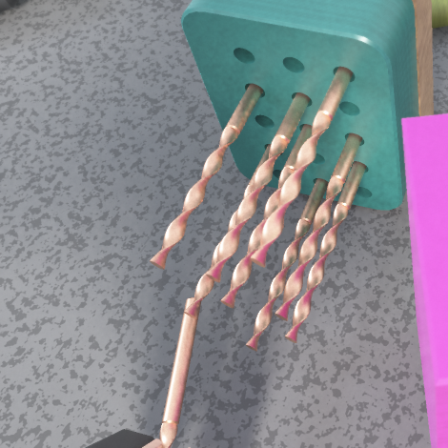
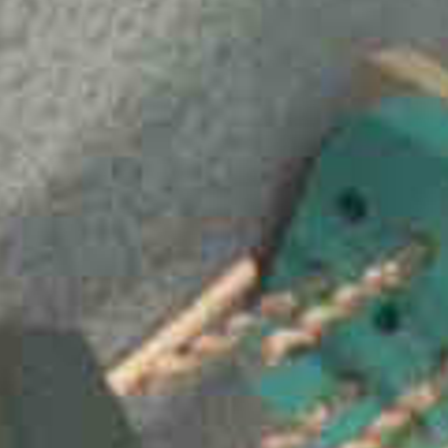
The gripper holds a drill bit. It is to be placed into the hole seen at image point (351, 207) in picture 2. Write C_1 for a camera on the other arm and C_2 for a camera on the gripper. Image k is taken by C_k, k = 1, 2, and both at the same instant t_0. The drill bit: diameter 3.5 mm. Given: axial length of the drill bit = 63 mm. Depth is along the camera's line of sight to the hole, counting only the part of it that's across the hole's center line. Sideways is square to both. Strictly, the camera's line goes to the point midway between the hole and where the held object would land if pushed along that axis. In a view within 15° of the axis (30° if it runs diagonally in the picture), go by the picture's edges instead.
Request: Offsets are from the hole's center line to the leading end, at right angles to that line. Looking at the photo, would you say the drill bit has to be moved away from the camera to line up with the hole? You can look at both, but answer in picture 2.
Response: Yes
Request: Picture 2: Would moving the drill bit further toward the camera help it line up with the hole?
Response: No
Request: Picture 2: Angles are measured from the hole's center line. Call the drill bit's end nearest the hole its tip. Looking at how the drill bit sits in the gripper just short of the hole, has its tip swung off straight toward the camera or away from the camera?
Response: Its tip has swung 14° toward the camera.
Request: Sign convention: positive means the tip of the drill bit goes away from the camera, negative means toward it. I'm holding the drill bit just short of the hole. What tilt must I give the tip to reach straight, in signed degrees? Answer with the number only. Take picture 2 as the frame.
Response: 14
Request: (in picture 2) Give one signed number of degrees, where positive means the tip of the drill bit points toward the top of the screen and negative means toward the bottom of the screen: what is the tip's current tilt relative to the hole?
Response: 10
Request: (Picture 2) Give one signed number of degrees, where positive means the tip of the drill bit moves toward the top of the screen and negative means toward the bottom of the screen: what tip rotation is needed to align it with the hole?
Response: -10
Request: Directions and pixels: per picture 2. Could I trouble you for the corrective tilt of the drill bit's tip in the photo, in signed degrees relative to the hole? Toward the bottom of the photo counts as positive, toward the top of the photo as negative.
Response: +10°
